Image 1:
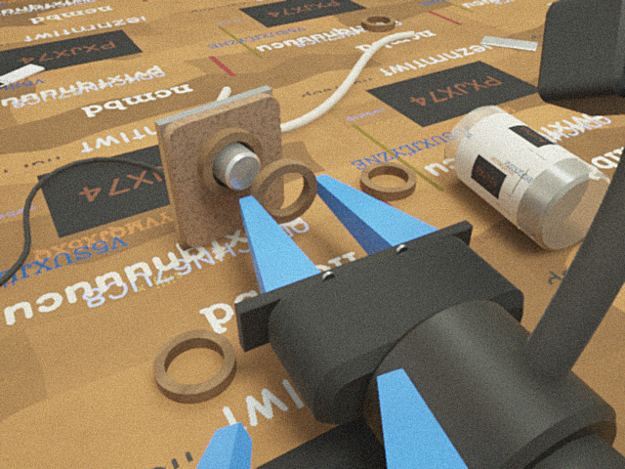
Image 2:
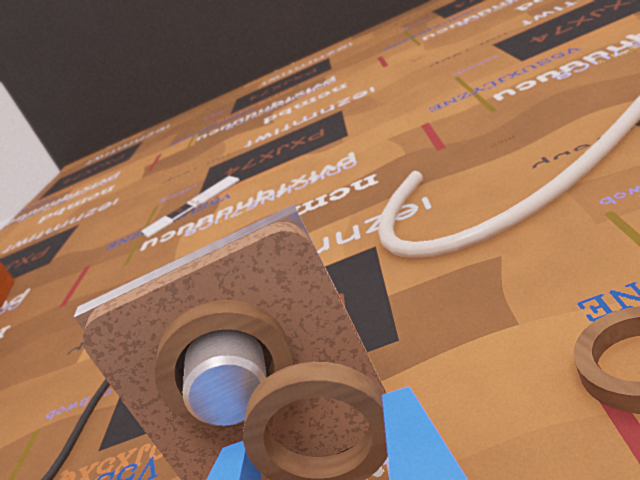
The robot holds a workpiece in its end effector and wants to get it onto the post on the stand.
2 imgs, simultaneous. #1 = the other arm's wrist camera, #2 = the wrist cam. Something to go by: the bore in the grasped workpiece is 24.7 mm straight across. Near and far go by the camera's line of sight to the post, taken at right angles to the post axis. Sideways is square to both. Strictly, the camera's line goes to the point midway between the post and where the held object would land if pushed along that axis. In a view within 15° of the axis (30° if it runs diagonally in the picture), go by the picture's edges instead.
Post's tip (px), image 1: (244, 172)
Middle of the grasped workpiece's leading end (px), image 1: (281, 188)
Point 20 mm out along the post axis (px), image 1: (268, 190)
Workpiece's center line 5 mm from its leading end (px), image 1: (285, 193)
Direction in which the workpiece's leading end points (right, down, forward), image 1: [-0.47, -0.54, 0.70]
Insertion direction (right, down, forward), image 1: [-0.62, -0.48, 0.63]
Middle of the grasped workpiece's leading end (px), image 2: (317, 418)
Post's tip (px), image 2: (226, 395)
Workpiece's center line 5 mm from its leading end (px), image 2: (317, 434)
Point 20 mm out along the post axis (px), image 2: (228, 454)
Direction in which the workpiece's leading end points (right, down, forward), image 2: [0.00, -0.45, 0.89]
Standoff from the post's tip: 5.2 mm
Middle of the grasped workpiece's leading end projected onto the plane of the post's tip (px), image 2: (314, 404)
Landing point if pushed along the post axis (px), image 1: (275, 184)

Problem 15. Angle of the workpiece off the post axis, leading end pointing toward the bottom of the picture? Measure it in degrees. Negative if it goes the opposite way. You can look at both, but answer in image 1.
-8.0

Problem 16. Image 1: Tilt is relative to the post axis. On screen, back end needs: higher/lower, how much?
Higher, 8.0°

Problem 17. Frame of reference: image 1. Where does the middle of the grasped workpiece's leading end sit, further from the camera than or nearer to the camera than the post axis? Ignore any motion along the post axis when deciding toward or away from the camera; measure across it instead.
Further

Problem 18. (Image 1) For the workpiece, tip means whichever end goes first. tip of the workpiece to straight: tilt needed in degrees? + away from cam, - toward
-6.4°

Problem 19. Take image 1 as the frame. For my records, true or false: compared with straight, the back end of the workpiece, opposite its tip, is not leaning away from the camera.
True
